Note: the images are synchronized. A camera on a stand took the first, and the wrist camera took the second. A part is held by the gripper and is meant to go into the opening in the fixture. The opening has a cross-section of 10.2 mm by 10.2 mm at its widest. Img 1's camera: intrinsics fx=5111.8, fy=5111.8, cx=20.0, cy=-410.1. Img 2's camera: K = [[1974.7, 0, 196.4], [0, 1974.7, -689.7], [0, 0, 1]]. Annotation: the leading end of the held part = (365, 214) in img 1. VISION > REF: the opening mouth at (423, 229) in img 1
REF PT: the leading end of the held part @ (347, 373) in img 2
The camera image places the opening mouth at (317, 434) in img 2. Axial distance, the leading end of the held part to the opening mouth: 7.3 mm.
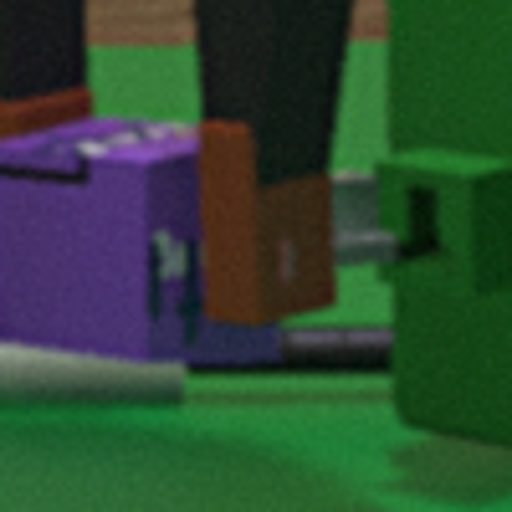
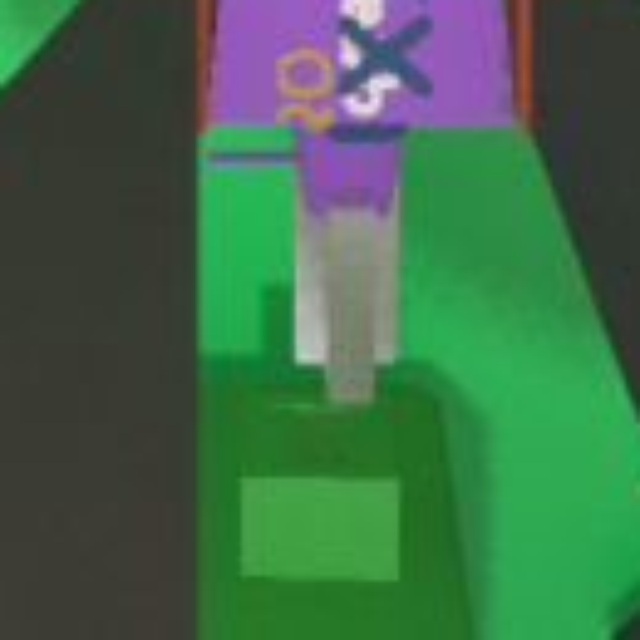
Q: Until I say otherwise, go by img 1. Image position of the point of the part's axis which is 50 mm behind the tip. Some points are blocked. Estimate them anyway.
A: (69, 252)
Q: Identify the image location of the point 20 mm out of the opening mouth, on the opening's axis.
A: (312, 258)
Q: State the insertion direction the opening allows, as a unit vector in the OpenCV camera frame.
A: [0.69, -0.08, 0.72]
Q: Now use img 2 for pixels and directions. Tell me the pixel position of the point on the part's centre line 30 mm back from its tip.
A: (349, 67)
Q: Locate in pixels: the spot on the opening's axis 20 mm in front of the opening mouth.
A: (318, 225)
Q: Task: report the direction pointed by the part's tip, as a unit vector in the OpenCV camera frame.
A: [0.00, 1.00, 0.08]
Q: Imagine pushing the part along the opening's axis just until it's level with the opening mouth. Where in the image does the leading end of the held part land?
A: (347, 450)
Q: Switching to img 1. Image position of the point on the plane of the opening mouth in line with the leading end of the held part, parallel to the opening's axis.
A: (404, 204)
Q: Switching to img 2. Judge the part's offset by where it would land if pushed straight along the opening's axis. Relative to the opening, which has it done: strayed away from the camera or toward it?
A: toward
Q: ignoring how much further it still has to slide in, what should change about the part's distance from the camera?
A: make it farther
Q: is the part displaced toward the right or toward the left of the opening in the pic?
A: toward the right
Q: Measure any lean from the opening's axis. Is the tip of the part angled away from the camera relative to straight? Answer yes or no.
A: yes
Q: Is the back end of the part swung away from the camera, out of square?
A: No
